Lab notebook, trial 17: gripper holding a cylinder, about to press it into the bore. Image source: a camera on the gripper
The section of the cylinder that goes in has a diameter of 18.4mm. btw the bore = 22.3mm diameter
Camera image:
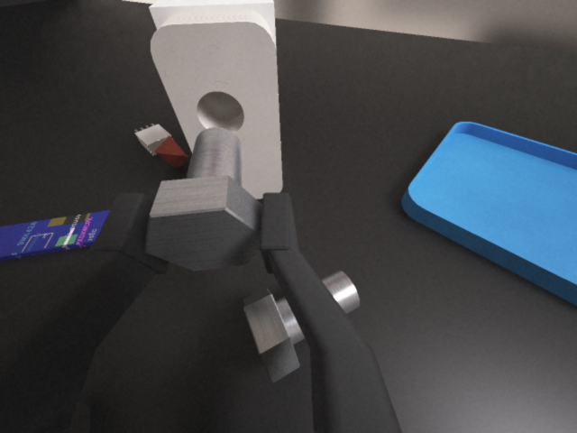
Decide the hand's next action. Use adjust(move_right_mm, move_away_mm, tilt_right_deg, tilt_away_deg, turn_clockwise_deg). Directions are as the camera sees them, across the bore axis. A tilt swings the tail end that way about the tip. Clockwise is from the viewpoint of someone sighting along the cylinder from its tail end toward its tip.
adjust(-1.1, 1.1, 0, 0, 0)
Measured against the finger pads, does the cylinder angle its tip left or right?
left
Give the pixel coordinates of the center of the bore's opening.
[221, 115]
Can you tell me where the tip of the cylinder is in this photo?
[219, 148]
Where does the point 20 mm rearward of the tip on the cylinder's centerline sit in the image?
[215, 181]
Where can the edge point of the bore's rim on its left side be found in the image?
[196, 108]
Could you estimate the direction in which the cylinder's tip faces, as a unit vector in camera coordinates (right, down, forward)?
[-0.13, -0.76, 0.64]
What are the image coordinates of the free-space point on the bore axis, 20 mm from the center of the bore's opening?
[218, 137]
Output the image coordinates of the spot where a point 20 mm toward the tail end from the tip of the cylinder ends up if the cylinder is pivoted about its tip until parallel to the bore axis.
[215, 182]
